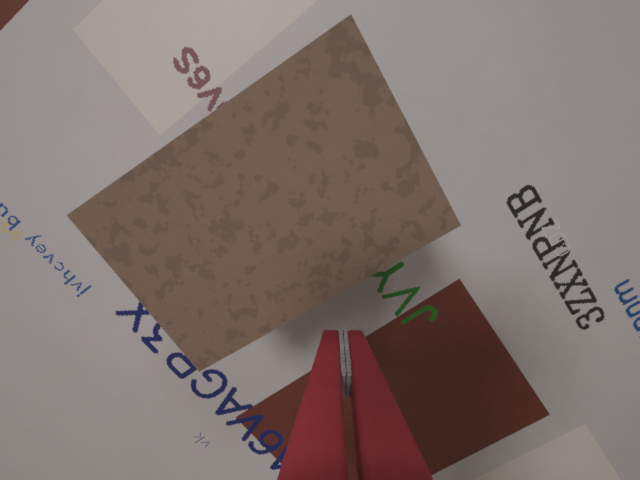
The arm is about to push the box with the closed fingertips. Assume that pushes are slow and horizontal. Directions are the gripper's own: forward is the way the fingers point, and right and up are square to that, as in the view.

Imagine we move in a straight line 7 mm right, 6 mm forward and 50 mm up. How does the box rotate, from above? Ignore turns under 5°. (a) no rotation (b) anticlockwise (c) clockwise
b

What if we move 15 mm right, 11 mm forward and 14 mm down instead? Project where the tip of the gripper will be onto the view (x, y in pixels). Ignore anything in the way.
[377, 348]

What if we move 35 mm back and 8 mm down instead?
[348, 457]

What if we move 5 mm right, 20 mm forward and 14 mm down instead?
[350, 334]

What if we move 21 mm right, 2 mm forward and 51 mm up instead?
[421, 194]

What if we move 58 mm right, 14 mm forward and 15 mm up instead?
[500, 281]

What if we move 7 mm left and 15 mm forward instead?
[321, 312]
